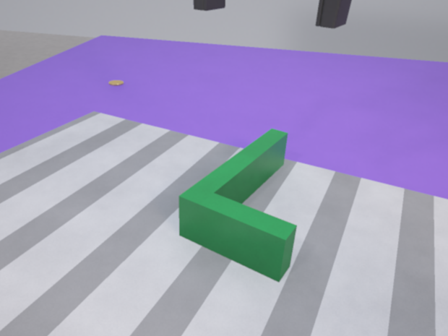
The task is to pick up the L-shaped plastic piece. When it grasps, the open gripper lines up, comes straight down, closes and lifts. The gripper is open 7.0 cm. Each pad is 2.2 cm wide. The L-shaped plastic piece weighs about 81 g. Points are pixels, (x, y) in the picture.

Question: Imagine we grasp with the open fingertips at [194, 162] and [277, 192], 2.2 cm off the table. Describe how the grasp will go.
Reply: It's held firmly, and lifts cleanly.
